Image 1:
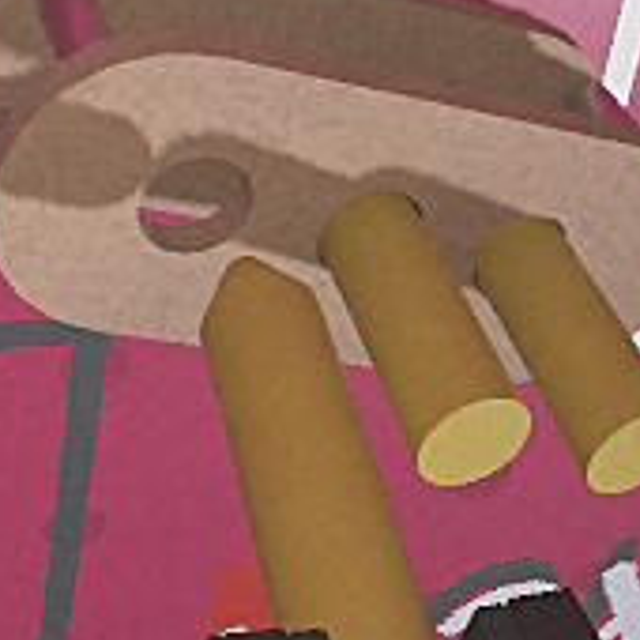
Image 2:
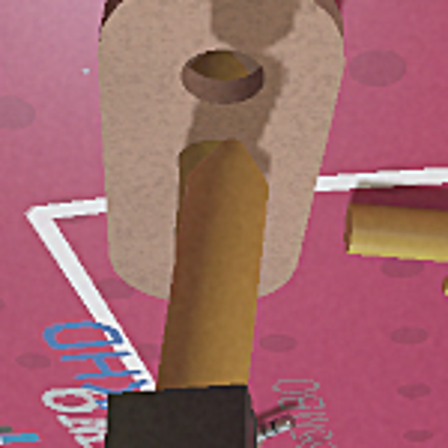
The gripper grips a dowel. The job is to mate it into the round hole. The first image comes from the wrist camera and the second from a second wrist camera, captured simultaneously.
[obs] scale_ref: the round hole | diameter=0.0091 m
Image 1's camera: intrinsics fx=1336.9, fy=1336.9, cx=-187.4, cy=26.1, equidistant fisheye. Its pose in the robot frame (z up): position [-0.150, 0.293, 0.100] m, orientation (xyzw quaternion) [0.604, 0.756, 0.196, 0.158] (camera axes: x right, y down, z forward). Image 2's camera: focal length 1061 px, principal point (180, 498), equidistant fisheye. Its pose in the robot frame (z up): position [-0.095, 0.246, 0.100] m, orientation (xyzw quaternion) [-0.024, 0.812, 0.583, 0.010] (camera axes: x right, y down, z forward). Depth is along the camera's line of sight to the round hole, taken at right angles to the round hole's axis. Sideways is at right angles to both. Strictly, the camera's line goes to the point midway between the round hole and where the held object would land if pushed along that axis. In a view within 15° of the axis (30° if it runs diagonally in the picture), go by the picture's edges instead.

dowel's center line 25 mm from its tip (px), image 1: (336, 568)
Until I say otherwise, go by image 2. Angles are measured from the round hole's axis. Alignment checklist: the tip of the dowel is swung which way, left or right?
right
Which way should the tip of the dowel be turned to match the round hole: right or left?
Left
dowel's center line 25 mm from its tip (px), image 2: (205, 360)
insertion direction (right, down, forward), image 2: [0.04, -0.95, 0.32]
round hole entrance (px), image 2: (222, 77)
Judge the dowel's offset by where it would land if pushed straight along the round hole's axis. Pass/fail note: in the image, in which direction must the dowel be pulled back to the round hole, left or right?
Left
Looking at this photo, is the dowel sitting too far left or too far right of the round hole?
It's sitting too far right.
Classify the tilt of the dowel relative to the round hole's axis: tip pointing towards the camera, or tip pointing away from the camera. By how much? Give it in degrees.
towards, 1°
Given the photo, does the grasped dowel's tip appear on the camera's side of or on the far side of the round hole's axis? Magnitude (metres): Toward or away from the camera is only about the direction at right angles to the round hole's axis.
far side, 0.0010 m
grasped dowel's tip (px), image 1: (242, 269)
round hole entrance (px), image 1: (196, 206)
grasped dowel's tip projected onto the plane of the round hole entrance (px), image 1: (212, 194)
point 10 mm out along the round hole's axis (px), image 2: (220, 149)
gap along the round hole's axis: 0.0088 m
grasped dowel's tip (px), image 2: (232, 146)
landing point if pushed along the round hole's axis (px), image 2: (234, 83)
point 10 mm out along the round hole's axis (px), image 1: (228, 292)
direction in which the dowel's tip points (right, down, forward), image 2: [0.12, -0.94, 0.31]
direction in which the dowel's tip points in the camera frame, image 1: [0.00, -0.56, 0.83]
